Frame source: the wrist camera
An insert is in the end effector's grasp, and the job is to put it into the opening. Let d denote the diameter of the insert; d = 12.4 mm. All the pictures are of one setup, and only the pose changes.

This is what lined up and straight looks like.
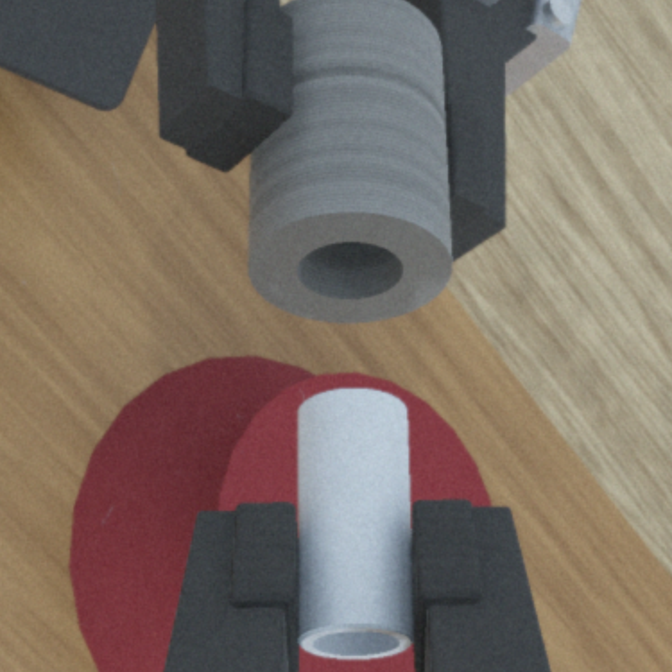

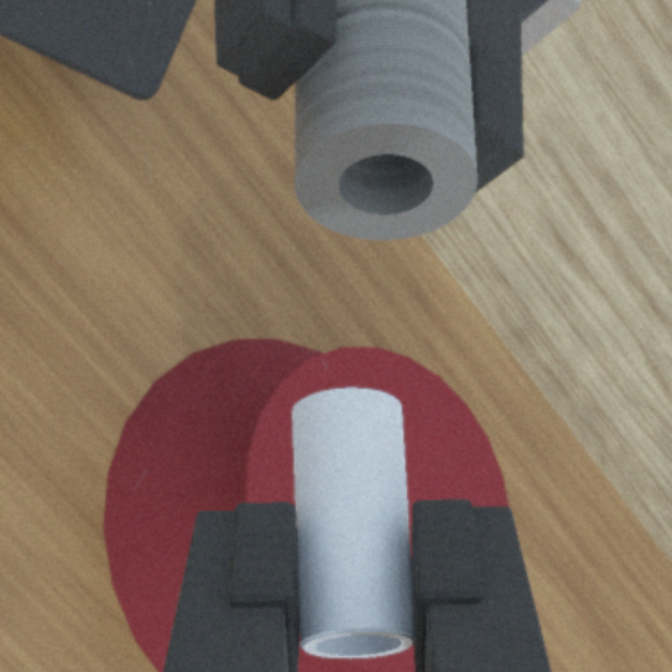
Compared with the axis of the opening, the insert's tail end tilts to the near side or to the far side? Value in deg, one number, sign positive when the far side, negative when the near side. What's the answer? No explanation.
5
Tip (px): [346, 411]
